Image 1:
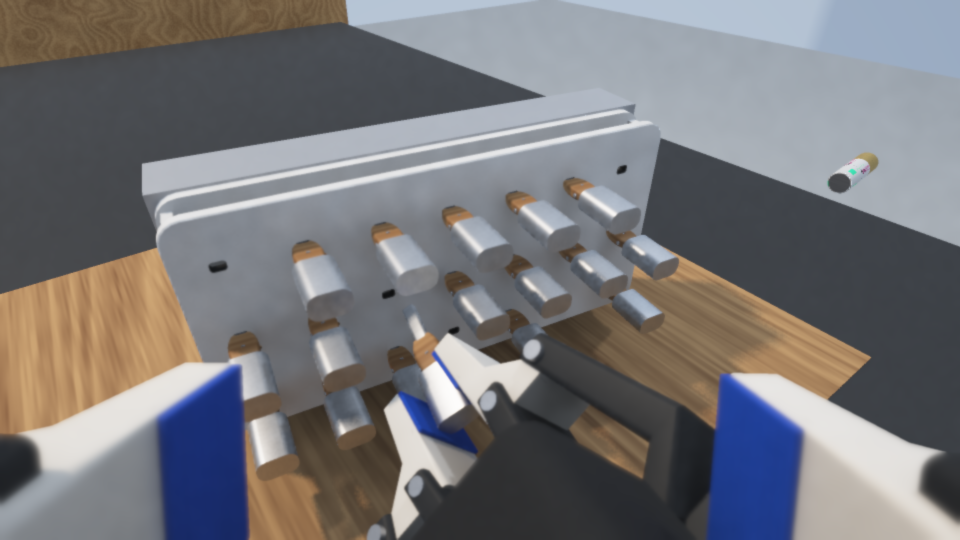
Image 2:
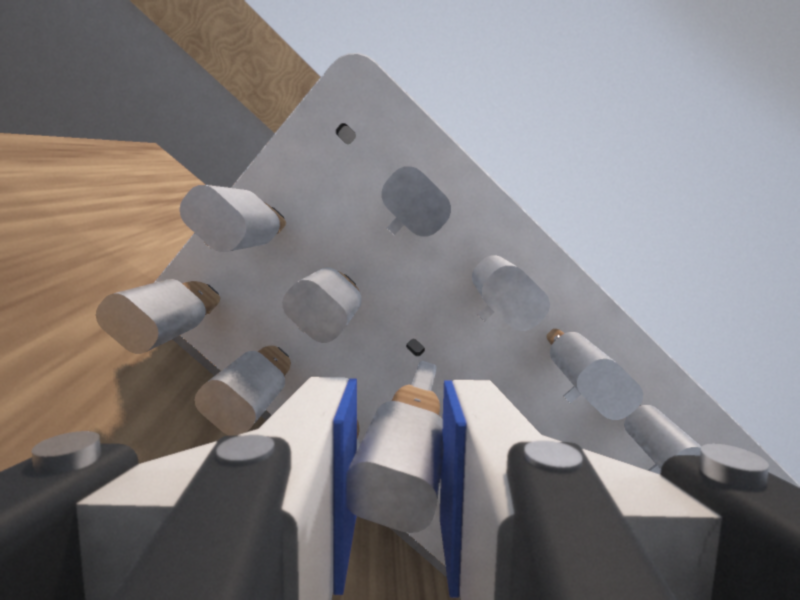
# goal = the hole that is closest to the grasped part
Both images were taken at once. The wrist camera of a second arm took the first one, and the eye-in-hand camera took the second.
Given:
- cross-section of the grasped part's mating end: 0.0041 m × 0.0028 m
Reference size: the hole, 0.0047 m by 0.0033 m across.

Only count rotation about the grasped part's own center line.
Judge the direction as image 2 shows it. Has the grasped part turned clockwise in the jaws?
yes
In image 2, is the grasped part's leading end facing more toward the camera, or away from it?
away
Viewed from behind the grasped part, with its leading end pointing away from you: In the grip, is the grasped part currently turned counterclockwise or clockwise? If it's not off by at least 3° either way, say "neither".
clockwise
